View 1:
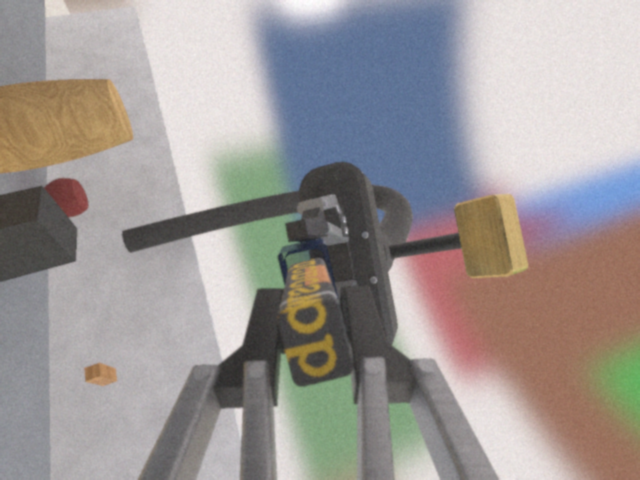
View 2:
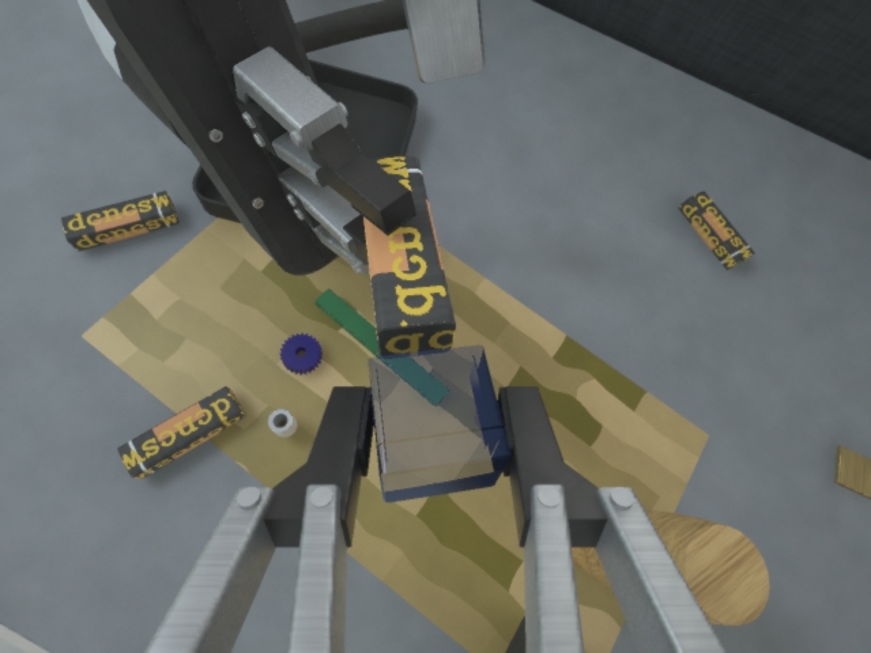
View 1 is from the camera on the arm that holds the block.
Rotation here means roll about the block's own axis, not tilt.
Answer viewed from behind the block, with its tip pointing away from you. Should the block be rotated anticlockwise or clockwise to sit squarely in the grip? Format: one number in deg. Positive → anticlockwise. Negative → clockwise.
-12

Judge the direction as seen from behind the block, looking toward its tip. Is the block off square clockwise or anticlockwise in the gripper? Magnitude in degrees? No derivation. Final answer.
12° anticlockwise

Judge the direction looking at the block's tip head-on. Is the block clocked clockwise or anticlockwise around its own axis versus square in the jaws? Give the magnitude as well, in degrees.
12° clockwise
